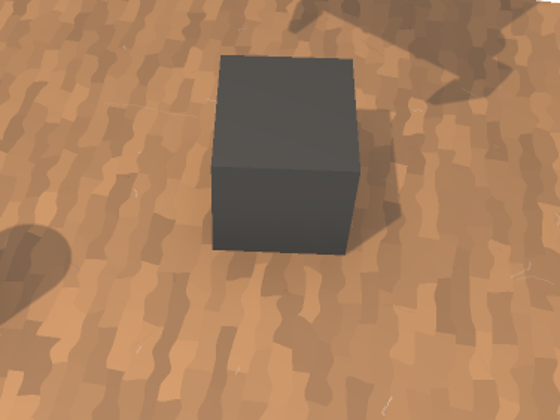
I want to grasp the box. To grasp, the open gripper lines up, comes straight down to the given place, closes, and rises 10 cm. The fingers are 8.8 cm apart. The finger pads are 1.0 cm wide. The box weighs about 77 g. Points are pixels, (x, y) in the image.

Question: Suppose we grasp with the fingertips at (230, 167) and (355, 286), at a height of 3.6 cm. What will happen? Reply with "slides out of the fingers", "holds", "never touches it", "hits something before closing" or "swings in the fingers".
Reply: hits something before closing
